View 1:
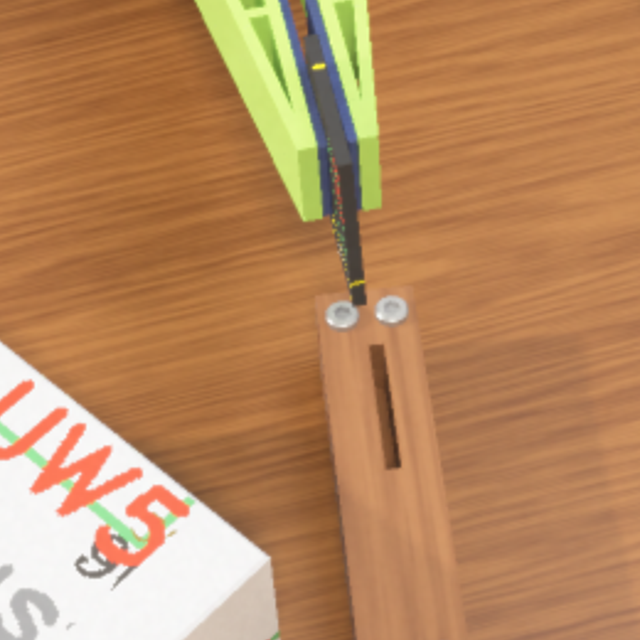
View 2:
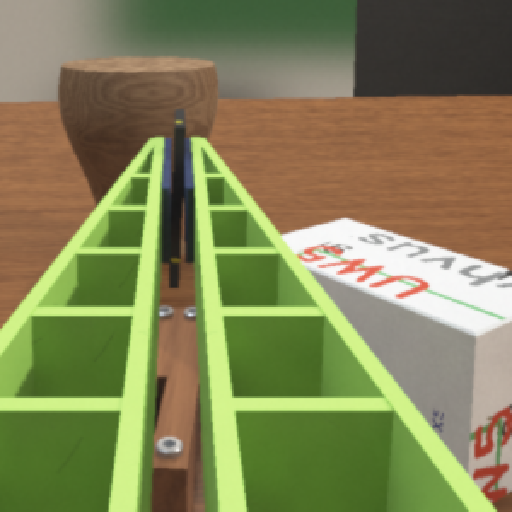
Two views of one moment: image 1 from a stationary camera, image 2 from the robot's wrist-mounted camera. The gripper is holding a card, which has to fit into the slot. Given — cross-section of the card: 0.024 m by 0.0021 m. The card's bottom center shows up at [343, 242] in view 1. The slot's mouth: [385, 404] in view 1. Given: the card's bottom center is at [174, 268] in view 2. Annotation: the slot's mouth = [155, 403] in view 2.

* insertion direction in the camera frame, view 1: [0.09, 0.57, 0.82]
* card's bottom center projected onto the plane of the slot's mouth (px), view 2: [174, 418]
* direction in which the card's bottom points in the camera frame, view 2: [-0.04, 0.99, 0.13]
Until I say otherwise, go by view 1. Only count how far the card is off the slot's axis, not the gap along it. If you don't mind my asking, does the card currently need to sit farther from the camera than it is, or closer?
closer
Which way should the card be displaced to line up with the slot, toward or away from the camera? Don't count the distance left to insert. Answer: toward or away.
toward
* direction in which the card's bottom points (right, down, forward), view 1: [0.13, 0.54, 0.83]
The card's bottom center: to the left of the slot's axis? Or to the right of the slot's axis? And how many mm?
5.4 mm left
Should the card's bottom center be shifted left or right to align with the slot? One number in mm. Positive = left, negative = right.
-5.4
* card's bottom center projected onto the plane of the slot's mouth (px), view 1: [350, 377]
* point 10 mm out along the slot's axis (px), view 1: [384, 367]
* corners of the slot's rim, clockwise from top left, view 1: [368, 344], [383, 342], [401, 466], [386, 468]
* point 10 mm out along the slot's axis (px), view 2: [155, 361]
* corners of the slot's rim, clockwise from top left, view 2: [156, 376], [166, 376], [154, 434], [142, 433]
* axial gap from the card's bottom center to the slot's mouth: 34.1 mm
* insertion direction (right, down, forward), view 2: [0.00, 0.99, 0.15]
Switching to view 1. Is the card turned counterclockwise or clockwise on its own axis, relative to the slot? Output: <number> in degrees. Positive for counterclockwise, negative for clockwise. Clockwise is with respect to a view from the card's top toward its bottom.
+5
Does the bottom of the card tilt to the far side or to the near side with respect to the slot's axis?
far side
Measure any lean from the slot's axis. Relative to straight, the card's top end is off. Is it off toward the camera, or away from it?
toward
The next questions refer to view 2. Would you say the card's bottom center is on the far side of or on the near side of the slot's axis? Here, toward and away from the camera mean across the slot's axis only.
near side
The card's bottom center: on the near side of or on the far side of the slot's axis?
near side
